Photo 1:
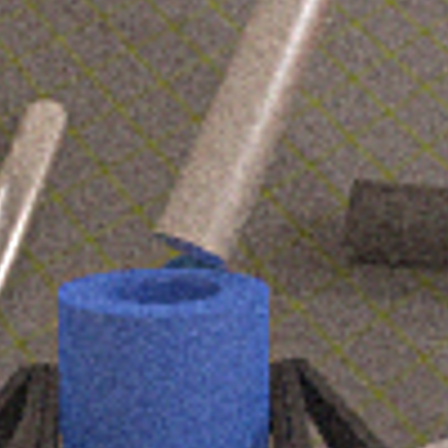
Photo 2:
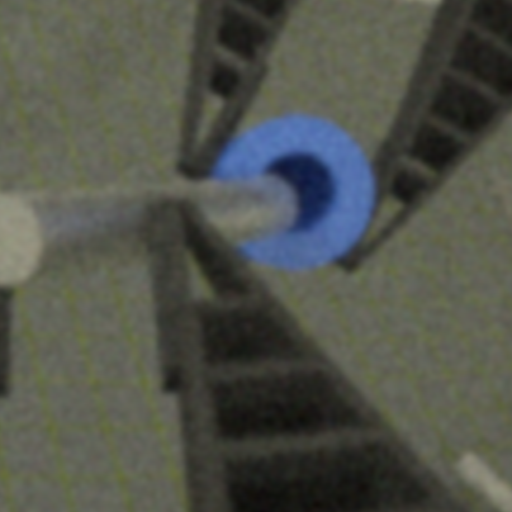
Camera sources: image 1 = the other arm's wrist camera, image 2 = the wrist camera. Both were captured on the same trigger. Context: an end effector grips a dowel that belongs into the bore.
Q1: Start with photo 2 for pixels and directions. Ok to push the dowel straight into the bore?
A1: No. Tilt the dowel's tail end 32° to the right and 3° toward the top of the picture, pivoting on its tip. Move the dowel 5.1 mm to the right and 2.0 mm toward the top of the picture. Then guide it straight in.

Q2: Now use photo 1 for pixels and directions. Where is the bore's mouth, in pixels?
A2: x=162, y=290

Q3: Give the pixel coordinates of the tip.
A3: x=190, y=249

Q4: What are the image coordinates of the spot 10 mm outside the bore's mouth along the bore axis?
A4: x=161, y=203

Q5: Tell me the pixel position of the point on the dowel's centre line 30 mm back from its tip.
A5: x=286, y=28

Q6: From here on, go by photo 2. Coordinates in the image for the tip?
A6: x=267, y=206

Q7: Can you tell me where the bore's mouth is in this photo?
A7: x=296, y=192

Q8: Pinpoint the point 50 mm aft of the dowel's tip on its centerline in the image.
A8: x=84, y=231

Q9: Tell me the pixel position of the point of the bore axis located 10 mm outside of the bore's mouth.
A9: x=309, y=191

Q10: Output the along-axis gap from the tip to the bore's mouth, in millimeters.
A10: 3.8 mm

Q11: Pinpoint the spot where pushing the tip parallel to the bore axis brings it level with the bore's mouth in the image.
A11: x=263, y=207

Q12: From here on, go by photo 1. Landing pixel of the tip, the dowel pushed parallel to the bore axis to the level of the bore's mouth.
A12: x=190, y=280

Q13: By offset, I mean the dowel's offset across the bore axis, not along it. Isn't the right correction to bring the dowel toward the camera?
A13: Yes

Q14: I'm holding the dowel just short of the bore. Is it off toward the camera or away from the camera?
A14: It's off away from the camera.

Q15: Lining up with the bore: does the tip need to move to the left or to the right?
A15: Left

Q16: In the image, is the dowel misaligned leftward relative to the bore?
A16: No

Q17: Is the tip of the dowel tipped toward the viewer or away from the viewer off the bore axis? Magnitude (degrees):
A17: Toward, 21°

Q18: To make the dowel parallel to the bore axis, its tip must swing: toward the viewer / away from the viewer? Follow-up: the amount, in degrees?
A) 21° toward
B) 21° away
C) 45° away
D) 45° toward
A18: B
